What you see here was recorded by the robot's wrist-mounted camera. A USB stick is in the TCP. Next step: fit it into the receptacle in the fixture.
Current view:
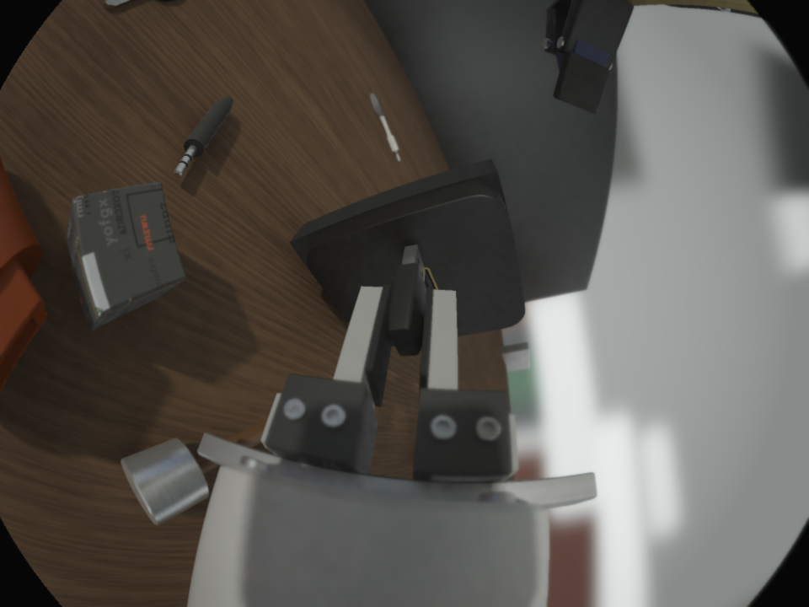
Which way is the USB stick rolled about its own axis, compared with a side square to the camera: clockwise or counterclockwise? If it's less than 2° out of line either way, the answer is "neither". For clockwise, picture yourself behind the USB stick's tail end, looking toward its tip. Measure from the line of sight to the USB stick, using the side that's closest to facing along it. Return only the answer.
counterclockwise

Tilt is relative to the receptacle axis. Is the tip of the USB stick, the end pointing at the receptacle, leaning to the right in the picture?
No

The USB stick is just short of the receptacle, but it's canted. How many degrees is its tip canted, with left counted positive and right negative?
+2°

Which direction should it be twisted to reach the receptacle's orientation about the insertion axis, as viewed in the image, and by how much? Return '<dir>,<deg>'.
counterclockwise,7

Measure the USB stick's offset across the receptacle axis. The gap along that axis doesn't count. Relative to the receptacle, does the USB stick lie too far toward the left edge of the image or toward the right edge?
It lies too far toward the left edge.

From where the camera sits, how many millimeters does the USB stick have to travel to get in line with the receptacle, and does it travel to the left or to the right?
5.3 mm, to the right

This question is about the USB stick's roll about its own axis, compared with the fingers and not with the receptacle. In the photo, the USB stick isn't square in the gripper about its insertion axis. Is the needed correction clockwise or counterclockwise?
Clockwise

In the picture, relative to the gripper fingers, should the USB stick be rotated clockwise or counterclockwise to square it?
It should be rotated clockwise.

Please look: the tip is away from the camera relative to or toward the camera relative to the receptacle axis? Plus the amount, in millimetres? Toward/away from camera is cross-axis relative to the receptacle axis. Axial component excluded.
toward, 11.4 mm
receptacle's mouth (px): (426, 282)
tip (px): (415, 259)
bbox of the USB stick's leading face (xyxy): [404, 244, 425, 272]
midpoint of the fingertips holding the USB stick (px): (409, 309)
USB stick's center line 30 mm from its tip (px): (406, 323)
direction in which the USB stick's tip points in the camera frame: [0.11, -0.71, 0.70]
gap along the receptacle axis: 1.4 mm
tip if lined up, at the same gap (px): (426, 285)
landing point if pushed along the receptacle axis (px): (415, 256)
